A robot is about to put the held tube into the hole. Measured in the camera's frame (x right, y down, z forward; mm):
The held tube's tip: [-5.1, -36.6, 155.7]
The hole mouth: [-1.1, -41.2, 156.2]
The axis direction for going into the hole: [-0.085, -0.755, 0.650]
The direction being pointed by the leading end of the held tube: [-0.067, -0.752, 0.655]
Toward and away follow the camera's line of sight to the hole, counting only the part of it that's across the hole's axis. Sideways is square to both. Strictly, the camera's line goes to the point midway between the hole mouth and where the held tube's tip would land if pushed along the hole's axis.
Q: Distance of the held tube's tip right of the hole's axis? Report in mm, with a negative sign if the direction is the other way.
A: -4.5
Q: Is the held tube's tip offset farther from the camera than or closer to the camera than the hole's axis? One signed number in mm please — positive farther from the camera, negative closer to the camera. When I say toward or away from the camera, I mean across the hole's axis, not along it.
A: 2.2
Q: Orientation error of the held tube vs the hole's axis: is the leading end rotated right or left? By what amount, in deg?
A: right, 1.0°
